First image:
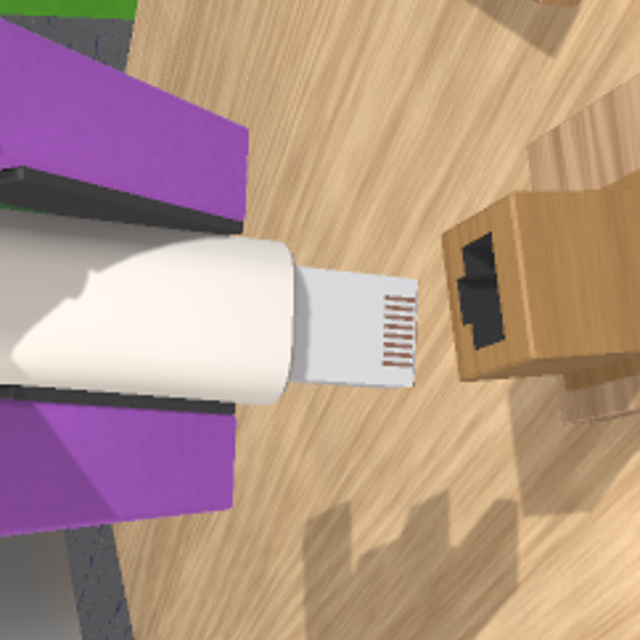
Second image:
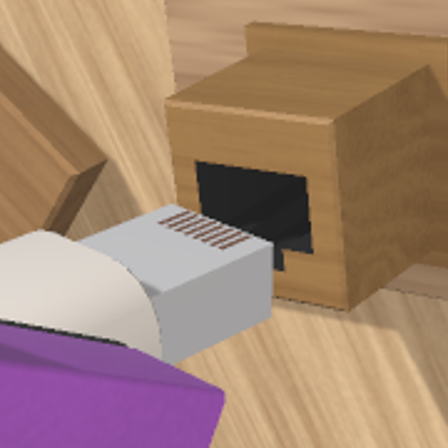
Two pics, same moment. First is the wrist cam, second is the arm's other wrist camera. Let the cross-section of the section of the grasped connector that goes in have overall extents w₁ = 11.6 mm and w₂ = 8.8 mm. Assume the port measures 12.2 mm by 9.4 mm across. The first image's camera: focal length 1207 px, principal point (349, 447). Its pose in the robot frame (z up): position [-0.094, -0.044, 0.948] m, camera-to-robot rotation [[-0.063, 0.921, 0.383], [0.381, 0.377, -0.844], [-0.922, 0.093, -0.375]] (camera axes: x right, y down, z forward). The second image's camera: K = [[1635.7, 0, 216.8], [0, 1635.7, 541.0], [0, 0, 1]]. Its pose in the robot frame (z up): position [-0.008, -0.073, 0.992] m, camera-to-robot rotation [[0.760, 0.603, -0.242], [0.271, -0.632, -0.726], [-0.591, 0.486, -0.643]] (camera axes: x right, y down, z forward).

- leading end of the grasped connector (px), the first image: (403, 335)
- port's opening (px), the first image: (482, 292)
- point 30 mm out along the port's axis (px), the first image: (228, 305)
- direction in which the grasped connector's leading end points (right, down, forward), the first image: [0.91, 0.04, 0.41]
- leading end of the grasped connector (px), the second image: (223, 258)
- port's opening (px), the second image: (253, 207)
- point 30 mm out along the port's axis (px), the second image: (29, 344)
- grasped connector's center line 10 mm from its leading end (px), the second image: (136, 296)
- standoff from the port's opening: 10.5 mm
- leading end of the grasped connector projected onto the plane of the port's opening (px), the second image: (293, 214)
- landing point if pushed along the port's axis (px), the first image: (487, 330)
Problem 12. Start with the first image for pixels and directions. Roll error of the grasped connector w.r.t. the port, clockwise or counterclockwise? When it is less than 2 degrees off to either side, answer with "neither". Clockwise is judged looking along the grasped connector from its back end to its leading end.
clockwise
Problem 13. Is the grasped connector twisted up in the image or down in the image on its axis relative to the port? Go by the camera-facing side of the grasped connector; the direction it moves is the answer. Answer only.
down
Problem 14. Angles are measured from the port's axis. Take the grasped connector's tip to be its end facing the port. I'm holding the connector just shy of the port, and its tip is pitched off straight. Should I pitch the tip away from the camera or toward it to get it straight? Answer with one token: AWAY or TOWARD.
TOWARD
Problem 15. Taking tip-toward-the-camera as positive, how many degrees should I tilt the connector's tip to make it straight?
1.8 degrees
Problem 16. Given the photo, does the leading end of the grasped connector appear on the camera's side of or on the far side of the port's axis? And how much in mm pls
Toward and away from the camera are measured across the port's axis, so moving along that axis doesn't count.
camera's side, 0.7 mm
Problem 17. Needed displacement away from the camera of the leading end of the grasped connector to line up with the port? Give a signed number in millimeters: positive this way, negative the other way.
0.7
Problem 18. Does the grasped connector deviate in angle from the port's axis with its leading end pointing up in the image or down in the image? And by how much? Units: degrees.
down, 7.7 degrees
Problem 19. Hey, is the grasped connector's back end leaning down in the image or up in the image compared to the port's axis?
up
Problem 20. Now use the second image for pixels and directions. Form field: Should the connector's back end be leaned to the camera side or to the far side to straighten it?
The back end should be leaned 4.5° to the camera side.
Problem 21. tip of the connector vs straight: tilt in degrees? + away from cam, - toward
-4.5°
